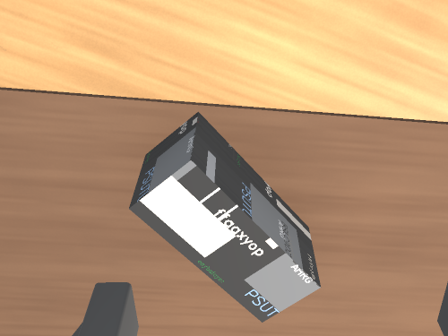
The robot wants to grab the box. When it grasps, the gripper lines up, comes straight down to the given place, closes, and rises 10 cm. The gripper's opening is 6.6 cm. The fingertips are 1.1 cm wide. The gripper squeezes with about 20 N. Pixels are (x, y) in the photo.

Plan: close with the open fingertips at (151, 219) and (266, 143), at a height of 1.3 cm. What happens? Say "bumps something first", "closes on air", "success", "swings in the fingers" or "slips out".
success
